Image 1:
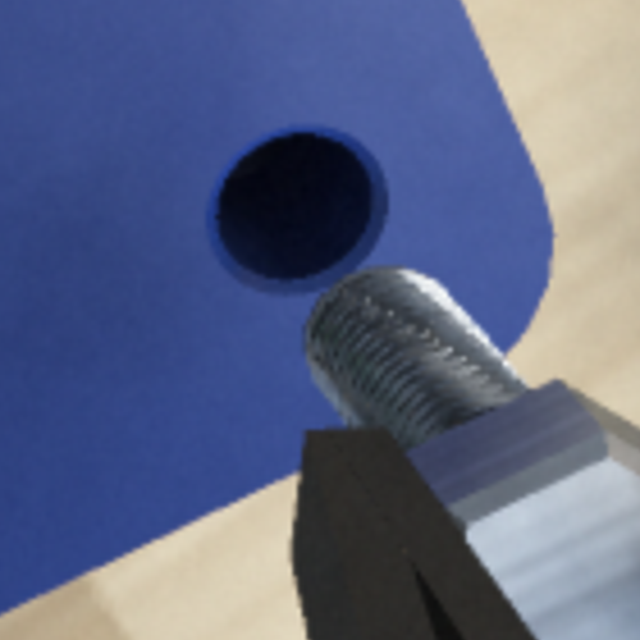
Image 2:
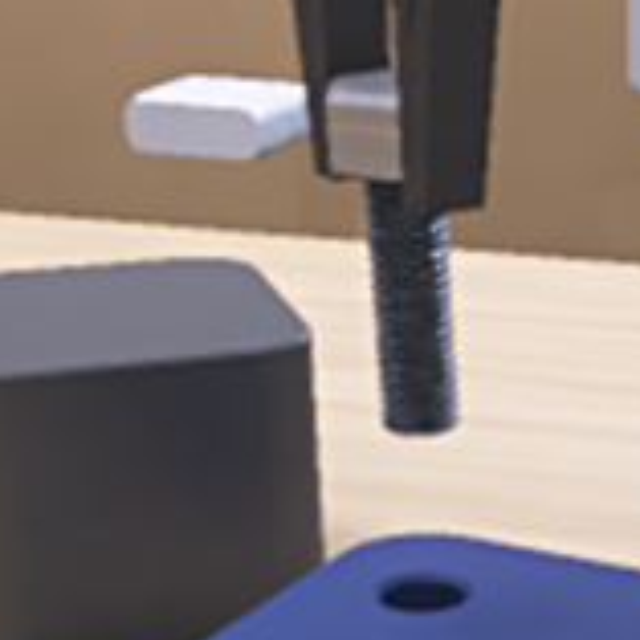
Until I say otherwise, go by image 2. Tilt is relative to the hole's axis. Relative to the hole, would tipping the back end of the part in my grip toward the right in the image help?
Yes

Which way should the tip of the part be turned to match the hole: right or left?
Left

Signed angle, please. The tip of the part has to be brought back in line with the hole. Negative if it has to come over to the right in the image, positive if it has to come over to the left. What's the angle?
2°
